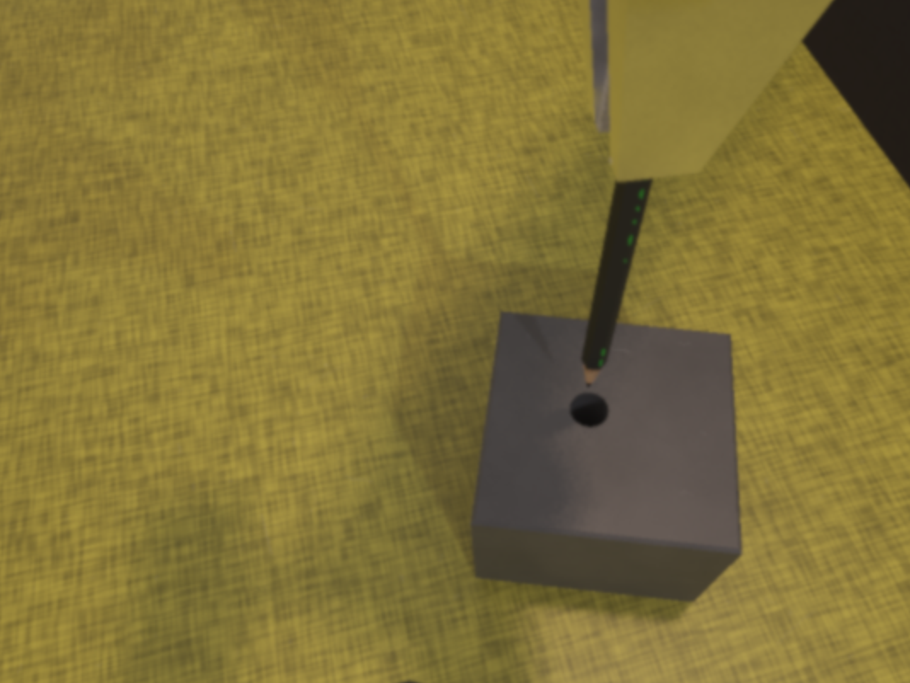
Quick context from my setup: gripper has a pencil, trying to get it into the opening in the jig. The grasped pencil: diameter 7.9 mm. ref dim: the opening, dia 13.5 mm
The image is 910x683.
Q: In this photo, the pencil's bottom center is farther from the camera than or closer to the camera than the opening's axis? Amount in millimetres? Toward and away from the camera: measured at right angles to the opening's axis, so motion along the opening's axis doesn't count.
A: 1 mm closer

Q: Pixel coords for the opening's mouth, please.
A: (589, 409)

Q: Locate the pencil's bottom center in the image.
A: (588, 386)

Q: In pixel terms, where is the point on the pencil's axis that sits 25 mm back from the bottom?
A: (597, 344)

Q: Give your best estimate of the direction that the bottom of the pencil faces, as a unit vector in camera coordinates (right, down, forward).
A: [-0.02, 0.49, 0.87]

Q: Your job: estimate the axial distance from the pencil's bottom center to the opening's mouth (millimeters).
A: 17

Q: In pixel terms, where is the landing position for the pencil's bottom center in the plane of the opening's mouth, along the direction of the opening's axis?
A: (582, 410)

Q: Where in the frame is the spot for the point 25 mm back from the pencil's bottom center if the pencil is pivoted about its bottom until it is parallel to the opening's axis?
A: (597, 344)
